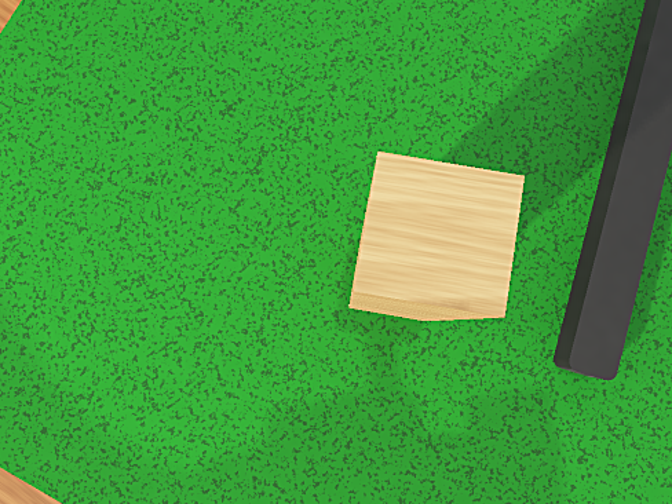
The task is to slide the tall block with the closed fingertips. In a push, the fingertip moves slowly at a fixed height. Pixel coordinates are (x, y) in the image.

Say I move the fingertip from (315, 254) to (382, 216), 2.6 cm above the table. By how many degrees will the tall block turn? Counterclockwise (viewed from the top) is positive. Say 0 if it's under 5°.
-33

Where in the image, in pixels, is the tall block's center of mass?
(408, 262)

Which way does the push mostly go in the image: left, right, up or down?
right
